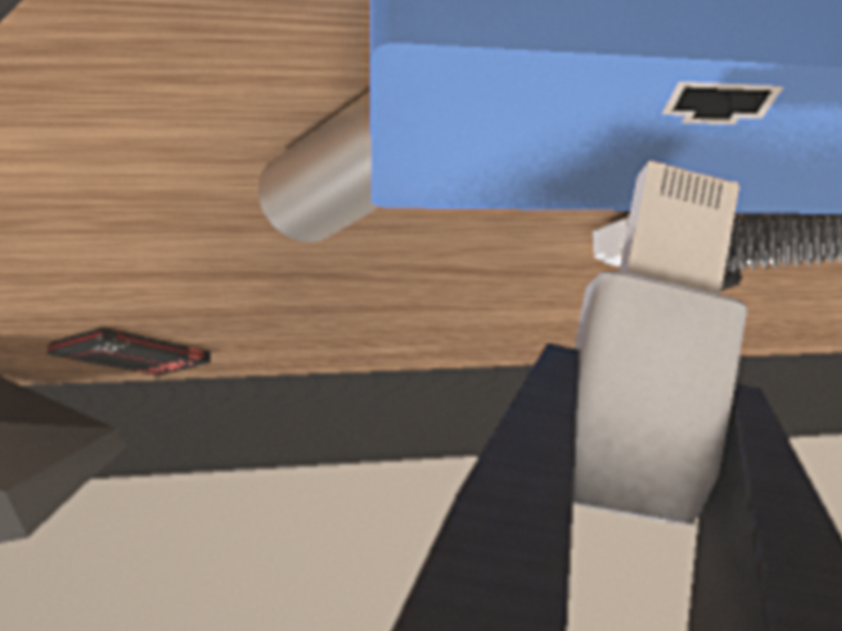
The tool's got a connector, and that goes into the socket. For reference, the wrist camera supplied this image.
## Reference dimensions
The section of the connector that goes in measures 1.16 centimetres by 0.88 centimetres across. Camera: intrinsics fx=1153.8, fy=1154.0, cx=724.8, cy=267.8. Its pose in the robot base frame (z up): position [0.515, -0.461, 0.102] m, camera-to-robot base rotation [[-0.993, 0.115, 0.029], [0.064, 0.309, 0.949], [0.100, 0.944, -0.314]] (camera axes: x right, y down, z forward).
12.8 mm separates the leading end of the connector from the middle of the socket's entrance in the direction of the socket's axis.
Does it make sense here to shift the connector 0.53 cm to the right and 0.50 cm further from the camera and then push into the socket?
Not yet. Tilt the connector's back end 15.7° to the right and 3.8° nearer to the camera, pivoting on its leading end. Then make that move, and guide it straight in.
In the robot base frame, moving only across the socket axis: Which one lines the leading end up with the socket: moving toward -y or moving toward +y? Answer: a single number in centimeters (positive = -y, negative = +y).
-0.52
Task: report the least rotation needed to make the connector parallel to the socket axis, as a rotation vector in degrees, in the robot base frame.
[3, -16, 0]
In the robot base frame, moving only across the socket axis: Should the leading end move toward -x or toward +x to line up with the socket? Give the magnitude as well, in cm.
0.52 cm -x
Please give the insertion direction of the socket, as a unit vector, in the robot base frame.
[0.00, 0.00, -1.00]
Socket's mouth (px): (721, 100)
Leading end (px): (688, 178)
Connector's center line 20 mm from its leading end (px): (658, 333)
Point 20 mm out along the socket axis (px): (737, 241)
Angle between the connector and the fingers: 31.5°
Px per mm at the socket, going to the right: 7.5
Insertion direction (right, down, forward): [-0.10, -0.94, 0.31]
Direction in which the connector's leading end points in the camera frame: [0.17, -0.95, 0.24]
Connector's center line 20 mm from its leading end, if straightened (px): (703, 332)
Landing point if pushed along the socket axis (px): (679, 87)
